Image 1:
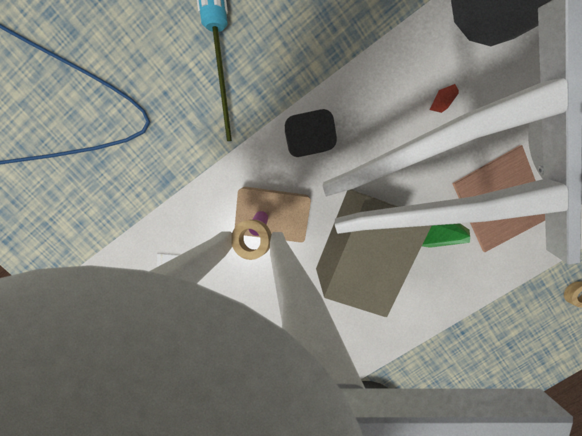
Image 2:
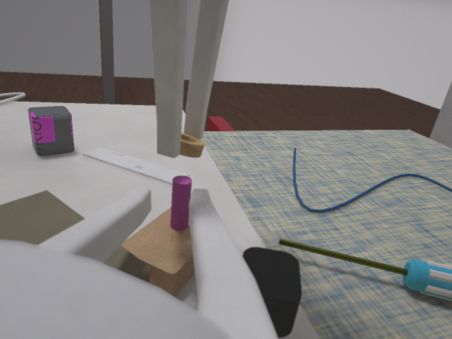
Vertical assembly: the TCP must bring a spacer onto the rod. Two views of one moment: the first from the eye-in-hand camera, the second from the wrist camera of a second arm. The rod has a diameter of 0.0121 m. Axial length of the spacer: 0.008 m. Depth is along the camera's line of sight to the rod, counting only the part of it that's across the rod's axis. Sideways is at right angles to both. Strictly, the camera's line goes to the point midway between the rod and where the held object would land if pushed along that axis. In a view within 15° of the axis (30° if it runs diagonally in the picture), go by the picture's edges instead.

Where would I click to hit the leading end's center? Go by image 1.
(254, 238)

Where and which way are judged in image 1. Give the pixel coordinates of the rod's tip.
(256, 228)

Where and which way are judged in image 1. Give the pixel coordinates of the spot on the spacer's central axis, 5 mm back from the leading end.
(251, 239)

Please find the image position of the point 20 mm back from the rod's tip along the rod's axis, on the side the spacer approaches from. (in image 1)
(253, 235)

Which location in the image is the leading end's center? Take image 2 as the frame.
(181, 150)

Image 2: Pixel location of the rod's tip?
(182, 179)

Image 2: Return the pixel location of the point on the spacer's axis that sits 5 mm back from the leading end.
(183, 142)

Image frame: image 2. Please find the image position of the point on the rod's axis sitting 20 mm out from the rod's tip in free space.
(184, 150)

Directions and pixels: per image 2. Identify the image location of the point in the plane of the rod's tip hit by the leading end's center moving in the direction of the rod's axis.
(179, 179)

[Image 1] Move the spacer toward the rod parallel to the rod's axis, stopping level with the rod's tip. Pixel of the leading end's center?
(257, 230)

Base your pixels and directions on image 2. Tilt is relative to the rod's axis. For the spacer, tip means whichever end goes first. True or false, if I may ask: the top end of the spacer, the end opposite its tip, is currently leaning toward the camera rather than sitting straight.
False

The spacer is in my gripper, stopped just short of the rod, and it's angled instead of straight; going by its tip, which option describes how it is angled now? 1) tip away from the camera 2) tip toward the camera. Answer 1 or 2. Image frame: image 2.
2

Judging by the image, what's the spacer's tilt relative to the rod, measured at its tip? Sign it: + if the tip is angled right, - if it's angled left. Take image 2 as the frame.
-13°
